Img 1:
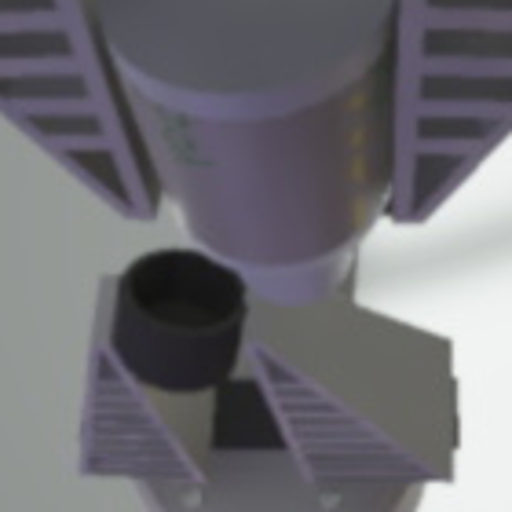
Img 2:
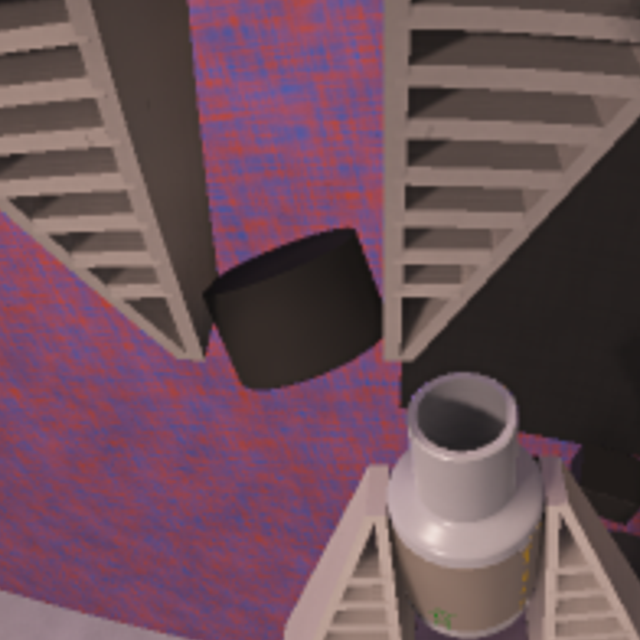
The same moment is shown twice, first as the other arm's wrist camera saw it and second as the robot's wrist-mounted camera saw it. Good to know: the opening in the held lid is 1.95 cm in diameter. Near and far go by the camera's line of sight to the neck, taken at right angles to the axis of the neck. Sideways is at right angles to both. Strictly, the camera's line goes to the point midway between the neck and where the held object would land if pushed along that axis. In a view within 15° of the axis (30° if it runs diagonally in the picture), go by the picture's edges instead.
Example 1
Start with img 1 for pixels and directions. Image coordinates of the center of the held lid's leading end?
(186, 288)
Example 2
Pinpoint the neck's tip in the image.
(294, 251)
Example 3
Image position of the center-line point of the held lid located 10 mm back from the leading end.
(179, 330)
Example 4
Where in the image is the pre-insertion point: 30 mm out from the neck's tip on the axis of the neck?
(308, 324)
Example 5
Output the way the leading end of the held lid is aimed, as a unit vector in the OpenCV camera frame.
[0.28, -0.79, -0.55]
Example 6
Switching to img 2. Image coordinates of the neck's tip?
(462, 413)
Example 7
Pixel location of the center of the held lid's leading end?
(314, 351)
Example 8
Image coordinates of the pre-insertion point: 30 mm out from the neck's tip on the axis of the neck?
(455, 271)
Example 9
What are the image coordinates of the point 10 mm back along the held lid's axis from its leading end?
(288, 287)
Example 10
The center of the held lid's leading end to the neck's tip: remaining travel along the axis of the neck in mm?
17.6 mm
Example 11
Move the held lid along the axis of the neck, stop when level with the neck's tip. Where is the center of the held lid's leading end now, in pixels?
(334, 426)
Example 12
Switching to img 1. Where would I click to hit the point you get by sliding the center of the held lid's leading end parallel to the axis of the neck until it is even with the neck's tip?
(164, 243)
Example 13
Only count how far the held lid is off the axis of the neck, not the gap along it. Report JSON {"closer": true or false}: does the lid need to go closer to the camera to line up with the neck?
{"closer": true}
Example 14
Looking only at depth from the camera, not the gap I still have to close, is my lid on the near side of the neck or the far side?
It's on the far side.
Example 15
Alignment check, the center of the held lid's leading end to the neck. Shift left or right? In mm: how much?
18.5 mm right
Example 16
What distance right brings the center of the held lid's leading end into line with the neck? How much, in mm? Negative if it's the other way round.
18.5
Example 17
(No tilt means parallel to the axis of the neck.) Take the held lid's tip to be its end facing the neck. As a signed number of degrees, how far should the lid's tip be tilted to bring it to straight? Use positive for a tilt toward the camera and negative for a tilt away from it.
+20°
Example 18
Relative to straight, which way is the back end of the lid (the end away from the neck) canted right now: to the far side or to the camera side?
Camera side
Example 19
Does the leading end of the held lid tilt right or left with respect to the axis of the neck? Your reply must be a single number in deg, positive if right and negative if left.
23
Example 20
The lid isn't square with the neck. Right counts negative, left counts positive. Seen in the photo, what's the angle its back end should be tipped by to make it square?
-23°
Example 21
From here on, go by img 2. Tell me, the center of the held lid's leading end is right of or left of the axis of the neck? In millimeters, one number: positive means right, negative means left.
-20.3
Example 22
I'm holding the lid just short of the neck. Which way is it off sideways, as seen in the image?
Left.
